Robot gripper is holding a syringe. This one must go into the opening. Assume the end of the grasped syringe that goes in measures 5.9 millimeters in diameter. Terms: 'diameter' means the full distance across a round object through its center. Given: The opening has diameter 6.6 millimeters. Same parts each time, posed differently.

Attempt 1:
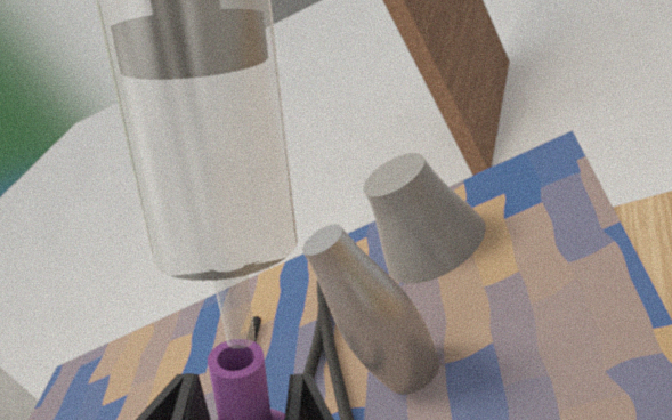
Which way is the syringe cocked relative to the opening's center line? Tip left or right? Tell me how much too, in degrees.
Right, 0.7°

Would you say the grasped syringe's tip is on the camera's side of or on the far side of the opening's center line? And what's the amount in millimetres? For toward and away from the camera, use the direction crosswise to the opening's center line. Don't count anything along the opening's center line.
Far side, 0.1 mm

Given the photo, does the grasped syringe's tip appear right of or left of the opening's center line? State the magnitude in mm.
Right, 1.4 mm

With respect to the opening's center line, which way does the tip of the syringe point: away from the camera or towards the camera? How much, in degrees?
Towards, 11.0°
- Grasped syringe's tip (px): (241, 340)
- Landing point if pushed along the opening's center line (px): (243, 356)

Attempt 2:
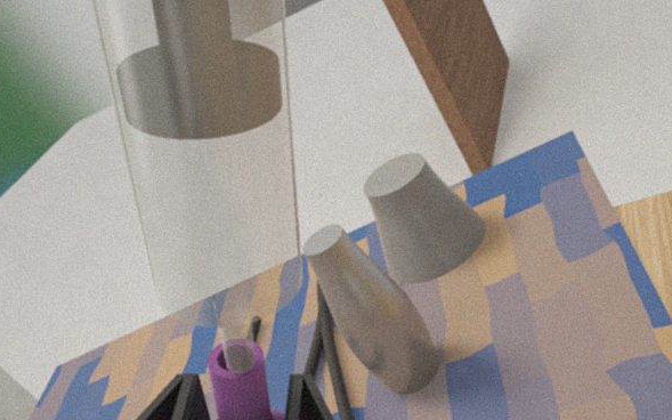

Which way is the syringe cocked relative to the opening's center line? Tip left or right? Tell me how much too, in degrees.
Left, 0.6°

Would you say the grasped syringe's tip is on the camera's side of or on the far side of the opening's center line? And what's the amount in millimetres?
Camera's side, 2.0 mm

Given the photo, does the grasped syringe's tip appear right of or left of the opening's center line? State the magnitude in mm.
Right, 0.7 mm

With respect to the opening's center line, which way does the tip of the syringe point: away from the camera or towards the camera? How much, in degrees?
Towards, 2.3°
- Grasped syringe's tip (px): (240, 364)
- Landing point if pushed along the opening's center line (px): (241, 365)

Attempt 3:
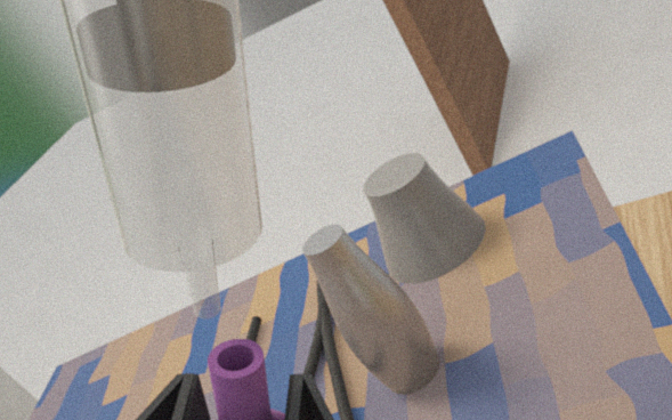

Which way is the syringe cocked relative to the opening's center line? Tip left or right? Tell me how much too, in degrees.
0.0°

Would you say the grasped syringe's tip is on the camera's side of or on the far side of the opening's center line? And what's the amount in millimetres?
Far side, 11.0 mm

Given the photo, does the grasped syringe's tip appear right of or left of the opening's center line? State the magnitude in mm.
Left, 3.5 mm

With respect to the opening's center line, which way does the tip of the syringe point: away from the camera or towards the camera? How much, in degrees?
0.0°
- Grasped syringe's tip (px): (207, 310)
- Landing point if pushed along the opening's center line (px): (209, 321)

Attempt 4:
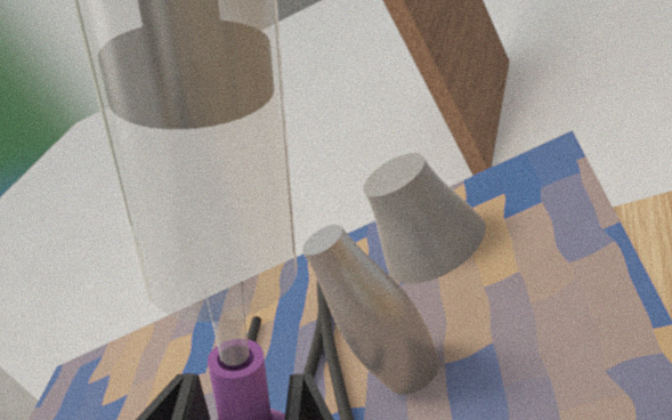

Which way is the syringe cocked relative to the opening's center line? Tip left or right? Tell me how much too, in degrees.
0.0°

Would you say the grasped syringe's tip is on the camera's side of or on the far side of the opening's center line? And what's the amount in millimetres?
Camera's side, 3.3 mm

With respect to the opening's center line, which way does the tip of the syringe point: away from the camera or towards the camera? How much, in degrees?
0.0°
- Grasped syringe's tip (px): (234, 355)
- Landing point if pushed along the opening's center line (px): (237, 371)

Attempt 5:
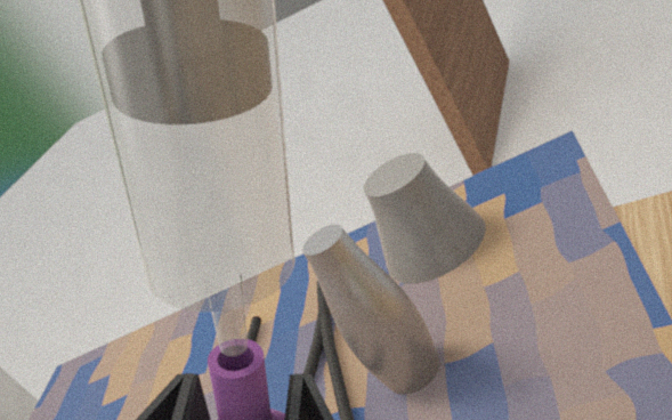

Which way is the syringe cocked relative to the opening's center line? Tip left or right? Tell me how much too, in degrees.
0.0°

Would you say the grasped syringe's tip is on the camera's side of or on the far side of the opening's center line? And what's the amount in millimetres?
0.0 mm

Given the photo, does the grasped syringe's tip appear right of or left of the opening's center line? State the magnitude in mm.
0.0 mm

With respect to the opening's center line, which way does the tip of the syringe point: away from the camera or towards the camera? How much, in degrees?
0.0°
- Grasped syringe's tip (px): (234, 346)
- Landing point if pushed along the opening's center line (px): (235, 357)

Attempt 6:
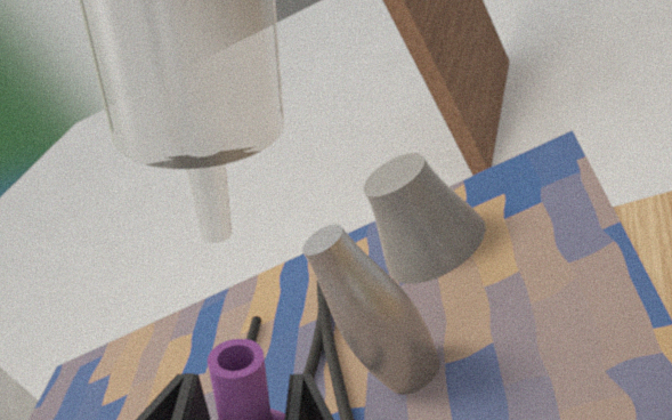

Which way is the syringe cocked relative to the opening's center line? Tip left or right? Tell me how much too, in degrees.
0.0°

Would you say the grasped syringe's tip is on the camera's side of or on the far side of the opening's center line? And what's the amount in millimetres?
Camera's side, 0.2 mm

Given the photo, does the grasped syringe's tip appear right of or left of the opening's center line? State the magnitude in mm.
0.0 mm

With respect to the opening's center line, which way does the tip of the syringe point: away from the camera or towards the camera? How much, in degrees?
Away, 0.1°
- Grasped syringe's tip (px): (216, 234)
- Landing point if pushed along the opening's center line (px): (236, 358)

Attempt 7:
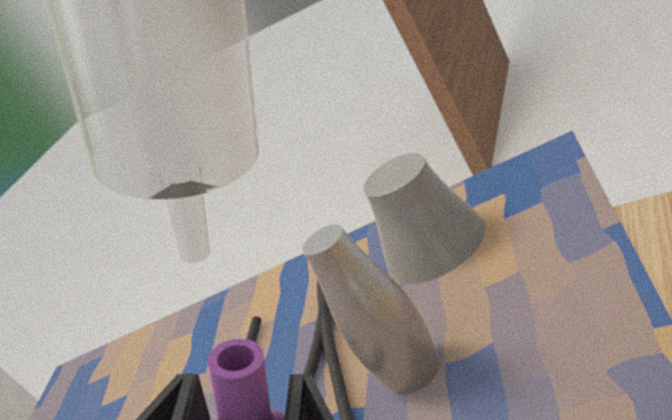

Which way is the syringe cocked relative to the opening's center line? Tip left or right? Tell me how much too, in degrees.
Left, 0.1°

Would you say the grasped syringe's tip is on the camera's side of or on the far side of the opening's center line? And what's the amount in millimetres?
Far side, 1.9 mm

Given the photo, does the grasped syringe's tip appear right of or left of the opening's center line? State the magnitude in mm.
Left, 3.7 mm

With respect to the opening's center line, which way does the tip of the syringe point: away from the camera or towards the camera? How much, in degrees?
Away, 1.7°
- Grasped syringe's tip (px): (194, 253)
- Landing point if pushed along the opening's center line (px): (213, 354)

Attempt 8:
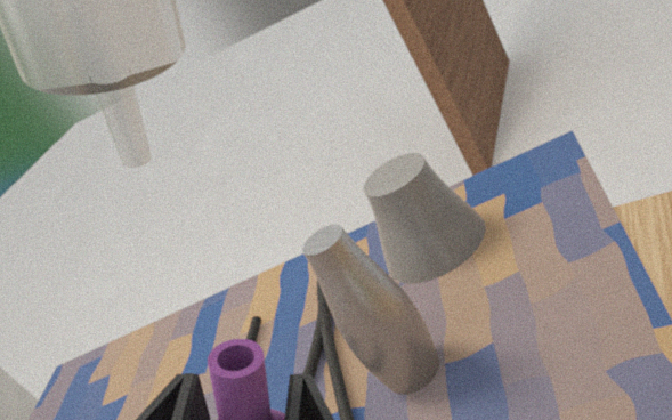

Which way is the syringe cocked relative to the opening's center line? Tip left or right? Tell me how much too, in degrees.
Right, 3.9°

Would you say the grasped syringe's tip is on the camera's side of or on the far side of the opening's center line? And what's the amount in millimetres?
Far side, 15.7 mm

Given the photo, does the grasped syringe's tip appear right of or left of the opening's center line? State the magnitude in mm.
Left, 9.8 mm

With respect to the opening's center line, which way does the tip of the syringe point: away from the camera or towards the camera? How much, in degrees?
Away, 4.0°
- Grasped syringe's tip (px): (136, 159)
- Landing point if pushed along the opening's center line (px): (170, 312)
